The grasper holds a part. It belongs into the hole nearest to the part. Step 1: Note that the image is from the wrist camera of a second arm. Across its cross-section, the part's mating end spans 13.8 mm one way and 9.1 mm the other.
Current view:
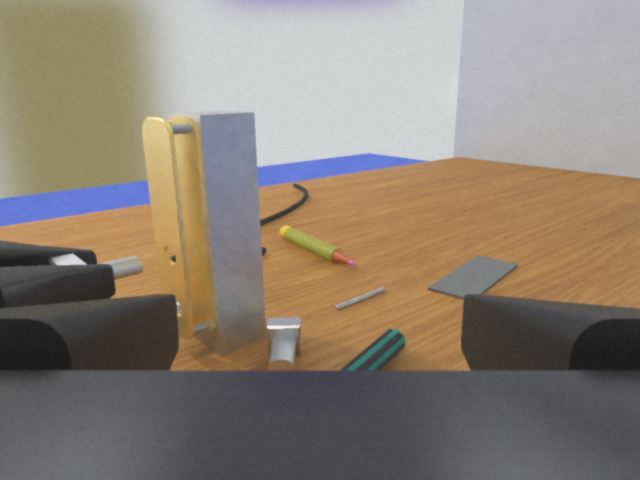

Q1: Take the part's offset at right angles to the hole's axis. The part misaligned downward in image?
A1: Yes
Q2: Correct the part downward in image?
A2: No
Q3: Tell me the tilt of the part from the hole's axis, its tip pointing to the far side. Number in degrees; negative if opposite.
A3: +3
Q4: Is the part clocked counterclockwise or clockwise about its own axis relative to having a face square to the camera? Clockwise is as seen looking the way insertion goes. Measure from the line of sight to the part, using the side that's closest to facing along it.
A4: Clockwise
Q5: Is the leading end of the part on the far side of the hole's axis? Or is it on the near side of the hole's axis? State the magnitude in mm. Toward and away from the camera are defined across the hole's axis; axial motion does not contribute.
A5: Near side, 0.2 mm
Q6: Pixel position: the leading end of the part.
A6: x=137, y=264
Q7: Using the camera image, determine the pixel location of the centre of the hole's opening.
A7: x=169, y=254
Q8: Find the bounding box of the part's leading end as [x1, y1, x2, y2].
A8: [131, 255, 143, 273]
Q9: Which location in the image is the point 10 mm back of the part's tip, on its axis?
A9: x=118, y=269
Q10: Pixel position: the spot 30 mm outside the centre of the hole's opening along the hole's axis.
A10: x=114, y=268
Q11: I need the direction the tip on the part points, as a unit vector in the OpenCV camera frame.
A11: [0.71, -0.19, 0.67]
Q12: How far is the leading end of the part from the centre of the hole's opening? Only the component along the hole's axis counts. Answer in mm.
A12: 18.6 mm
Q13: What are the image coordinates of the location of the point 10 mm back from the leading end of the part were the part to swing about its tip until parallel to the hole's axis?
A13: x=118, y=269
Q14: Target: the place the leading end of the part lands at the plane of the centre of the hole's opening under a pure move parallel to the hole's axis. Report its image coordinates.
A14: x=170, y=256
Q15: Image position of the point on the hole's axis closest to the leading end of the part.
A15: x=136, y=263
